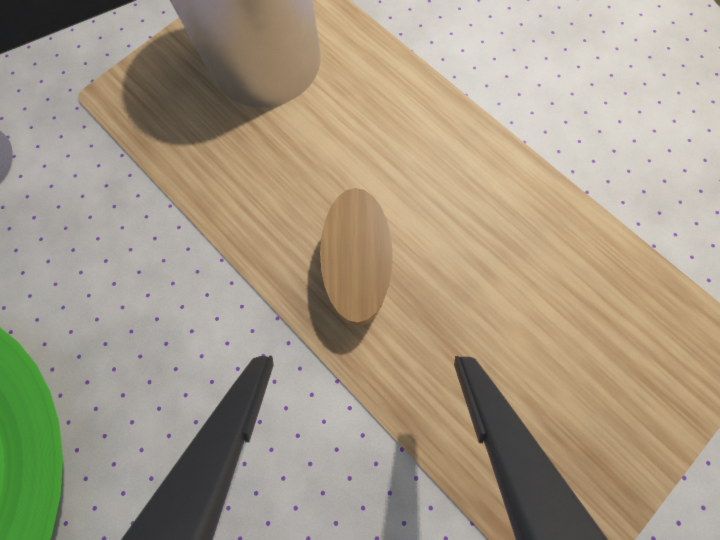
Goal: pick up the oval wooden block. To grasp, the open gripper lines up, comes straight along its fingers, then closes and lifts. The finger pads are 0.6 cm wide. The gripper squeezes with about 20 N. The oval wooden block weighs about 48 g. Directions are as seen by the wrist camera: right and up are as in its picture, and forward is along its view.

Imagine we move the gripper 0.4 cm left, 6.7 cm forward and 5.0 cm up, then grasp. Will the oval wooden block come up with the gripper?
Yes

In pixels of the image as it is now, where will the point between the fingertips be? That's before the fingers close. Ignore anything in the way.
[356, 254]

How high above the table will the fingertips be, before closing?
1.3 cm
